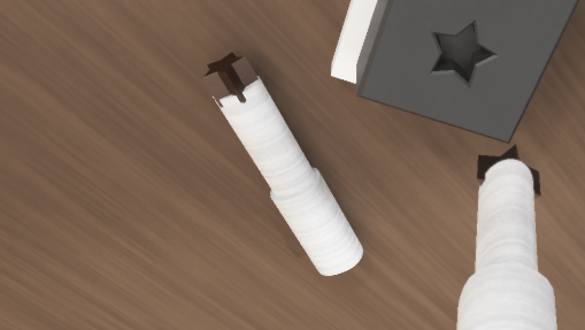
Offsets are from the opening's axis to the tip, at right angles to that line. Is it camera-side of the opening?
No.
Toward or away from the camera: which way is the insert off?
Away from the camera
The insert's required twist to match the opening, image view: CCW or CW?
CW
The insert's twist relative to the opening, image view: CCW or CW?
CCW
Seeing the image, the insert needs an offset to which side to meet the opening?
The left
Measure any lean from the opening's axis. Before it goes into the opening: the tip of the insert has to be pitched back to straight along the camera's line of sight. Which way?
Toward the lens
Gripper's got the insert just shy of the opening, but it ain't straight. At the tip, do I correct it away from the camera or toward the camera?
Toward
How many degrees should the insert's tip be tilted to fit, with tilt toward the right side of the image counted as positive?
-7°
